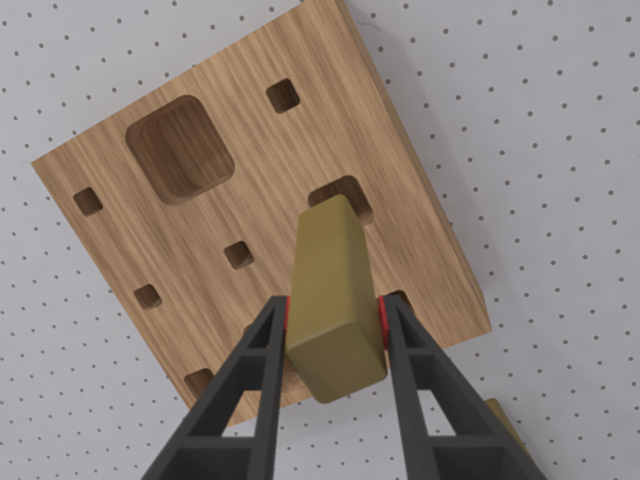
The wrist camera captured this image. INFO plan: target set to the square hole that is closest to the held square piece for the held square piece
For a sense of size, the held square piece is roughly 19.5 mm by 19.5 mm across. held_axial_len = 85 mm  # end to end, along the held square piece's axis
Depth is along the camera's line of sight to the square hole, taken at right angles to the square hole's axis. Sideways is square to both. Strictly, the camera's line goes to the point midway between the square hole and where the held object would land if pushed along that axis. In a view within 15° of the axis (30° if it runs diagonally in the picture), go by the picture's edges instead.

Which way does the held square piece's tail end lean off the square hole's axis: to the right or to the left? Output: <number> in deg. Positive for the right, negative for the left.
10.0

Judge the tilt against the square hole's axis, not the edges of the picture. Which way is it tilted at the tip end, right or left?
left

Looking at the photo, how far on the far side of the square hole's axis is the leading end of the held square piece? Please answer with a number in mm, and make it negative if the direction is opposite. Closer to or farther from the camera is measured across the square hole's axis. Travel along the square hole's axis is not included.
0.6

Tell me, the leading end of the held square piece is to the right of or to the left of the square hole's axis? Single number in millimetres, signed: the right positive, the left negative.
-0.5

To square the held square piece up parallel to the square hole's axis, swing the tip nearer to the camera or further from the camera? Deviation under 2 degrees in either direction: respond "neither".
neither

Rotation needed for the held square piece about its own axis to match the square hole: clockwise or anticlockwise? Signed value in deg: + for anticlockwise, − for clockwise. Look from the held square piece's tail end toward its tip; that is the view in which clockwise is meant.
0.0

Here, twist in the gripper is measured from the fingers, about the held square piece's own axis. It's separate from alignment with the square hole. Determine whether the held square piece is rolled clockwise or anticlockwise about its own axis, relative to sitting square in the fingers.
anticlockwise

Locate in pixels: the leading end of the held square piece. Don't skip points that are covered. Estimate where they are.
(331, 225)

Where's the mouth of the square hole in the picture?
(340, 208)

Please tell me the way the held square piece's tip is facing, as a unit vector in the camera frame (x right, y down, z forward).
[0.00, -0.41, 0.91]

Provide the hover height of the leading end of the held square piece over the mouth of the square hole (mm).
21.6 mm

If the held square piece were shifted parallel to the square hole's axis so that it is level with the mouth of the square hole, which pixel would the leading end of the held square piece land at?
(339, 209)

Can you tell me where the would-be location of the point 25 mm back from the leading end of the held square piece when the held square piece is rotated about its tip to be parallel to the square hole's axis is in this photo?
(321, 248)

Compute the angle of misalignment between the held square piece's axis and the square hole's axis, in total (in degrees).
10.1 degrees
